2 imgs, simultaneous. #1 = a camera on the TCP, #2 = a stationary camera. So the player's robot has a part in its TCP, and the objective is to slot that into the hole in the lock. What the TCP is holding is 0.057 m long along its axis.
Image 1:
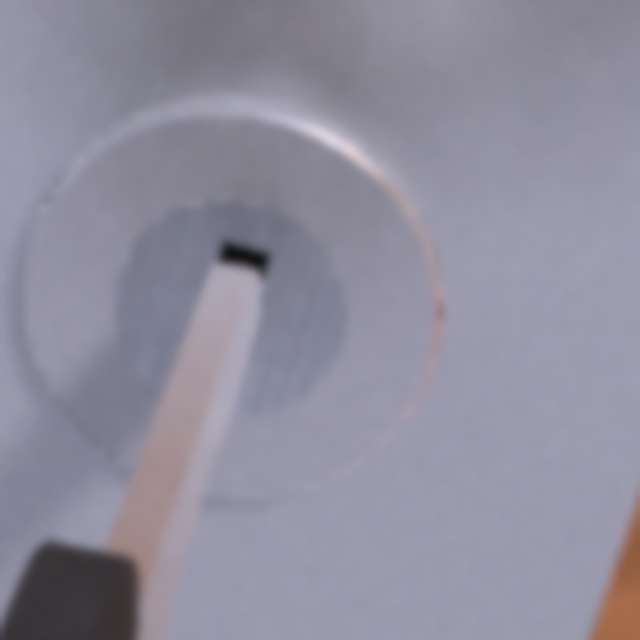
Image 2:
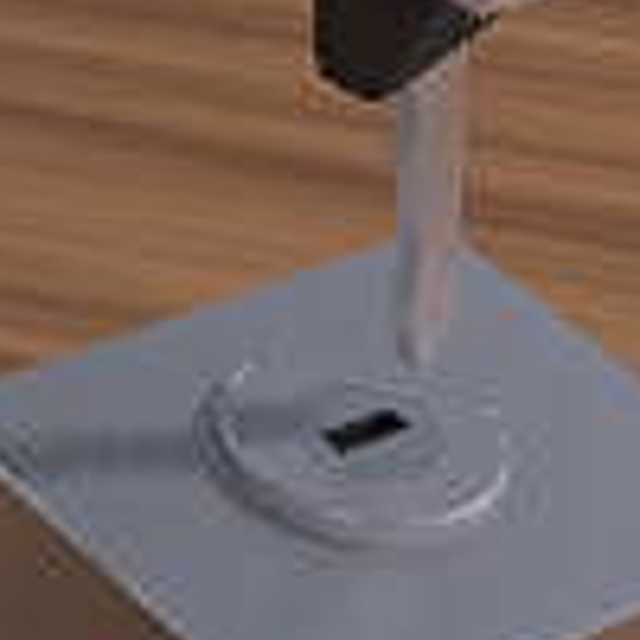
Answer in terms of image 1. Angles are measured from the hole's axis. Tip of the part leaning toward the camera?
Yes
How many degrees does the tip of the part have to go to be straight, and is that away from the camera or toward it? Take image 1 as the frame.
11°, away from the camera
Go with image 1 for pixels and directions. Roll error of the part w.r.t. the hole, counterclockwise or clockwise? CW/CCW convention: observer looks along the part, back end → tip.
Counterclockwise
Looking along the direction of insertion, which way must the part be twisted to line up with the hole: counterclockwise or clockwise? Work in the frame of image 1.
clockwise
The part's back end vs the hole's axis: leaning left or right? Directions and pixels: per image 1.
Left
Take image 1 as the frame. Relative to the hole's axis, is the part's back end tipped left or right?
Left
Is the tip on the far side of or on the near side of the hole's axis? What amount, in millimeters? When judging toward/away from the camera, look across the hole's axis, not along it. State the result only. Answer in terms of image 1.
4 mm to the near side
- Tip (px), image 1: (240, 296)
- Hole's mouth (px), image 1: (229, 309)
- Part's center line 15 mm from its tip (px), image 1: (181, 465)
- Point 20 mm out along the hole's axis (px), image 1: (189, 476)
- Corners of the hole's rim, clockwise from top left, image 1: (223, 239), (271, 253), (235, 379), (187, 365)
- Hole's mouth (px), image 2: (365, 431)
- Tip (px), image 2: (416, 357)
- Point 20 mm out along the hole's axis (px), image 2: (412, 235)
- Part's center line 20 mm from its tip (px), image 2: (422, 167)
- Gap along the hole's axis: 7 mm
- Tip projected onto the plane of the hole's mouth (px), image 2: (401, 420)
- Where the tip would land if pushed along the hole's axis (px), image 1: (251, 250)
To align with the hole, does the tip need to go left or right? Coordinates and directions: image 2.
Left
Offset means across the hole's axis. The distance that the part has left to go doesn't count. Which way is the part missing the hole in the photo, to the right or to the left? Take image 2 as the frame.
It's missing it to the right.
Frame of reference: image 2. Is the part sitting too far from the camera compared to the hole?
Yes
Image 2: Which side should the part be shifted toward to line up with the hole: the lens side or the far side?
the lens side
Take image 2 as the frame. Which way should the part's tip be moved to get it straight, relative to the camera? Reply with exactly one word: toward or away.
toward
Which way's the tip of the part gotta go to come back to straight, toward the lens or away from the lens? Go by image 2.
Toward
